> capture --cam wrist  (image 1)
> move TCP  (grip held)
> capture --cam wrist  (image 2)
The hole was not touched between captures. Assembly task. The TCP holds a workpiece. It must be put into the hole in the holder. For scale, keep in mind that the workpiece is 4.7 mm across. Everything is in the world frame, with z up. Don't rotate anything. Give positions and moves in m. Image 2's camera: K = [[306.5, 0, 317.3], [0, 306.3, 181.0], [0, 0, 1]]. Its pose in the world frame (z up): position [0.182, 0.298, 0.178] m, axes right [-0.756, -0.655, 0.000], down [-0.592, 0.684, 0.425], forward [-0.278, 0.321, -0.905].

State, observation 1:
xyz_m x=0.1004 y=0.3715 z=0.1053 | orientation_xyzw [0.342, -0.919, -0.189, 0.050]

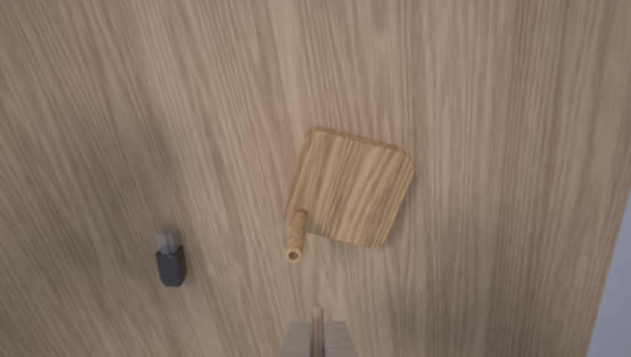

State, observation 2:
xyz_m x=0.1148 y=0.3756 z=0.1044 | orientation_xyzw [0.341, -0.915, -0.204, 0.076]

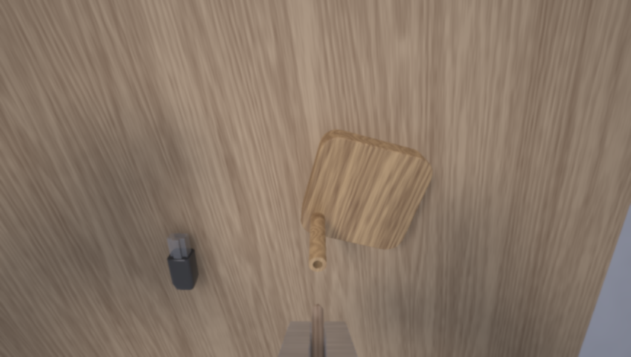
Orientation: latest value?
[0.341, -0.915, -0.204, 0.076]
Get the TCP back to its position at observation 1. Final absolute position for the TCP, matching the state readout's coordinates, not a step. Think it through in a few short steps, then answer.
Now at x=0.1148 y=0.3756 z=0.1044
Move by x=-0.0144 y=-0.0041 z=0.0009
x: 0.1148 - 0.0144 = 0.1004
y: 0.3756 - 0.0041 = 0.3715
z: 0.1044 + 0.0009 = 0.1053
So: x=0.1004 y=0.3715 z=0.1053
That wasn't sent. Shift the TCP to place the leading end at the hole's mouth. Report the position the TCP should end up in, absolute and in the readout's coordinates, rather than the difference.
x=0.1149 y=0.3756 z=0.0797
